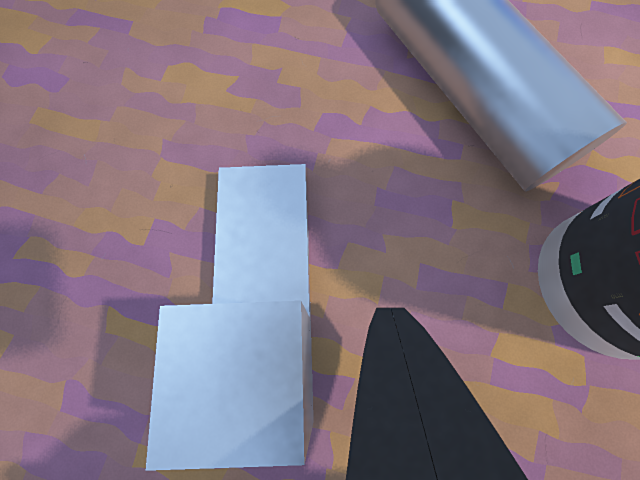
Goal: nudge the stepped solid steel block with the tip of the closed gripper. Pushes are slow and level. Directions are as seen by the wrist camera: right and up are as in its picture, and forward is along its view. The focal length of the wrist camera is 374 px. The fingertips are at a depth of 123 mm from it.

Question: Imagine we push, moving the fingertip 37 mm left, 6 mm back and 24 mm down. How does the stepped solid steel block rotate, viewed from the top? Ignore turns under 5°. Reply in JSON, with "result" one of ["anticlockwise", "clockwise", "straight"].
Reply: {"result": "clockwise"}

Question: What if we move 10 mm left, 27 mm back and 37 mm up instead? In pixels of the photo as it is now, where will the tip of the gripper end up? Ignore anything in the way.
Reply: (368, 204)

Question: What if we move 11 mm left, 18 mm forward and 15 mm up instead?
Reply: (350, 274)
